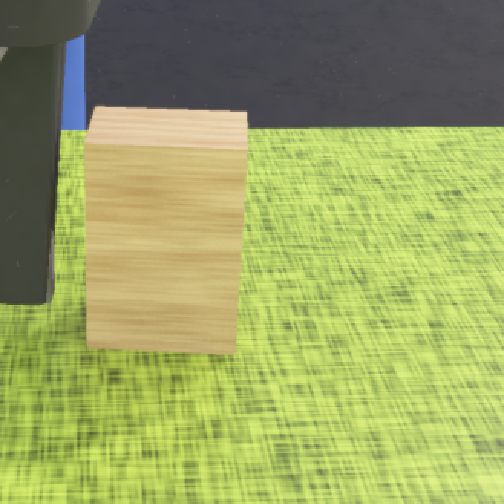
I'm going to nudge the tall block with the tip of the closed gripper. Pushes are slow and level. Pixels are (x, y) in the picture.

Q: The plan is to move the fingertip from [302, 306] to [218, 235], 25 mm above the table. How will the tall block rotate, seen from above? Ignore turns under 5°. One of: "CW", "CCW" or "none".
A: CCW
